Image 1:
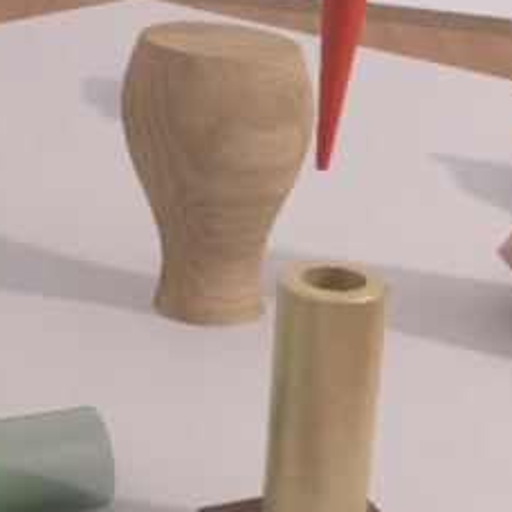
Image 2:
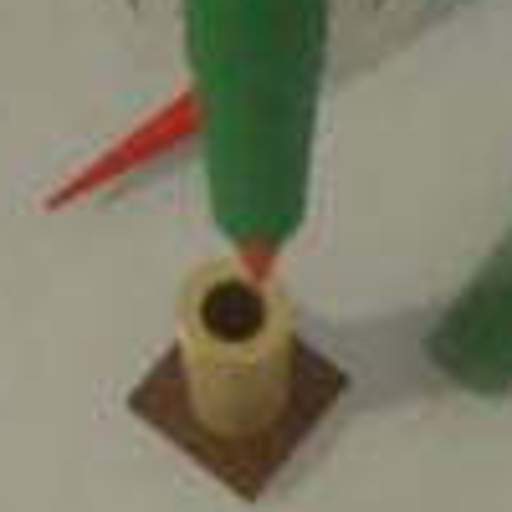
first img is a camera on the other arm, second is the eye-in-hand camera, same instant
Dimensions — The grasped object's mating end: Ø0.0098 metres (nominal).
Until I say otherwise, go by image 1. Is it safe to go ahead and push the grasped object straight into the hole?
Not yet. Tilt the grasped object's rear end 3° left and 7° toward the camera, pivoting on its tip. Move the grasped object 3.4 mm right and 1.9 mm toward the camera. Then guide it straight in.

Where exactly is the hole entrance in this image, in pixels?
(334, 278)

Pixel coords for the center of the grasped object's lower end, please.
(321, 169)

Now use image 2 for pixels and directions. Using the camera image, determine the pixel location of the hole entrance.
(234, 310)

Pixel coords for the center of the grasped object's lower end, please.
(258, 277)

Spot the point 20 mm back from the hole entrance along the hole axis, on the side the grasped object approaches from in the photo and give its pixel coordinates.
(232, 268)

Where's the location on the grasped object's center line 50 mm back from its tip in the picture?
(257, 191)

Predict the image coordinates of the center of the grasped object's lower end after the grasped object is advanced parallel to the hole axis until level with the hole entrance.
(258, 313)

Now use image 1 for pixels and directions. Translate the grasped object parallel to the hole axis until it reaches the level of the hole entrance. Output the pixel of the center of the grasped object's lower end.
(313, 272)

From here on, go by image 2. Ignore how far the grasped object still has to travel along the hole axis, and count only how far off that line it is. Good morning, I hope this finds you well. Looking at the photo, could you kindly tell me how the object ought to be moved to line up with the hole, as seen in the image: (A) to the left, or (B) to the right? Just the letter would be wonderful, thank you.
A

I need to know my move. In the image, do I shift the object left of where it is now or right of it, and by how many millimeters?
Left of it, 3.8 mm
